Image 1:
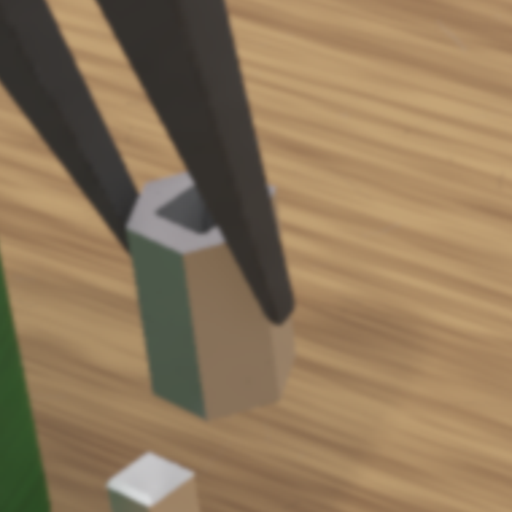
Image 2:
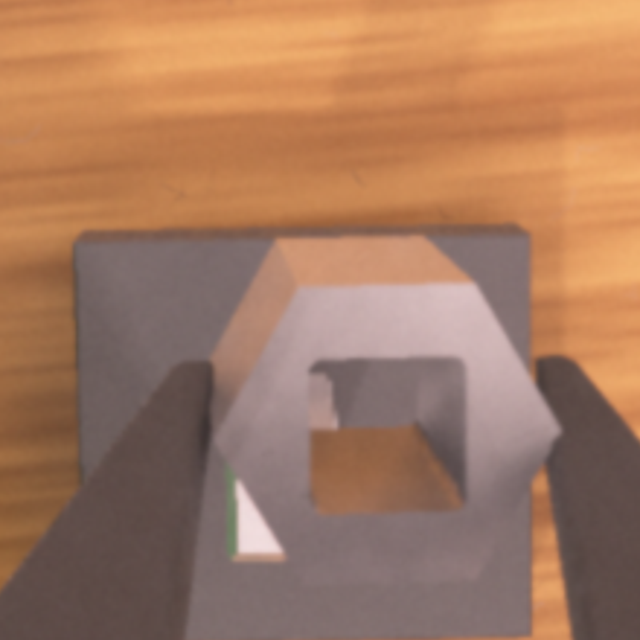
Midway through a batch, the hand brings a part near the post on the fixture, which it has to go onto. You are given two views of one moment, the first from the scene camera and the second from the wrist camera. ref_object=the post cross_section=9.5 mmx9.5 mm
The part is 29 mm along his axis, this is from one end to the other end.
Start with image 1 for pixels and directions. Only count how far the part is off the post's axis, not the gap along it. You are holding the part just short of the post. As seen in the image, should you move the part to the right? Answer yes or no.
No

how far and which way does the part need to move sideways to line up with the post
13.2 mm left

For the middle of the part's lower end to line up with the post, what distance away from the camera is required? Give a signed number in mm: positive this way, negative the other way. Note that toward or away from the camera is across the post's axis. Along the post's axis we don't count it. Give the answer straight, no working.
-4.7

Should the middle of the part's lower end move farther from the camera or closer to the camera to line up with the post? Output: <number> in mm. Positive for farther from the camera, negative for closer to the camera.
-4.7

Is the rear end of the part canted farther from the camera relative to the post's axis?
No

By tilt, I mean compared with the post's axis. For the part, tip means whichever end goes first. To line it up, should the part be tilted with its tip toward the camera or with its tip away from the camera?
Tilt it 3° with its tip toward the camera.

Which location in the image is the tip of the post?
x=148, y=474

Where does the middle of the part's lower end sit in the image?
x=224, y=376

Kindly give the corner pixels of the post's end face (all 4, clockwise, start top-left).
x=111, y=478, x=148, y=451, x=186, y=469, x=149, y=496

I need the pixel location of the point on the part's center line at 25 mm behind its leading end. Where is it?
x=204, y=234

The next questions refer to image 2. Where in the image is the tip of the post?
x=285, y=505

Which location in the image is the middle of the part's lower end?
x=350, y=363

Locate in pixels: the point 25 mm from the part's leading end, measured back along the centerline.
x=381, y=423

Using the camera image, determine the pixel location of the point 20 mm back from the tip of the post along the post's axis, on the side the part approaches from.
x=287, y=560

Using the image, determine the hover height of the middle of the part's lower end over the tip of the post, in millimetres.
11.5 mm

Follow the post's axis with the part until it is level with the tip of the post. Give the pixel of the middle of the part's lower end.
x=345, y=343

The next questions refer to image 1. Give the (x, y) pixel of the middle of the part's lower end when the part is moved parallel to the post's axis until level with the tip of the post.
x=234, y=440
